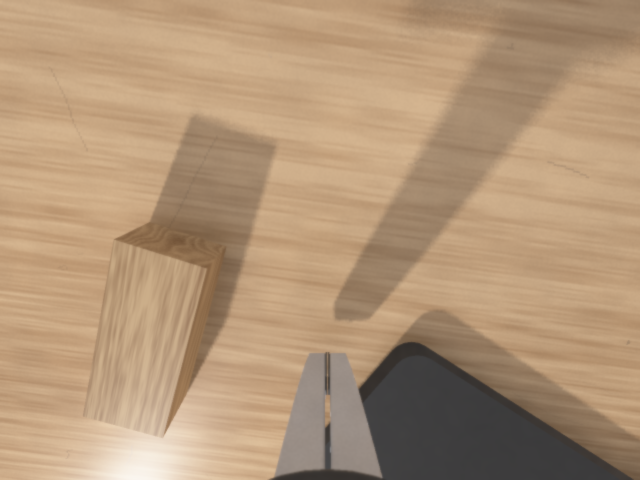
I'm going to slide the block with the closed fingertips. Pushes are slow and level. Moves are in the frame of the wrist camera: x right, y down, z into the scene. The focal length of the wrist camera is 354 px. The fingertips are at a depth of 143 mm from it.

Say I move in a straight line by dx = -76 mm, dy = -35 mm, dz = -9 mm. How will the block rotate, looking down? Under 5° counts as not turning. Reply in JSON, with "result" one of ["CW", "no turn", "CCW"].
{"result": "CCW"}
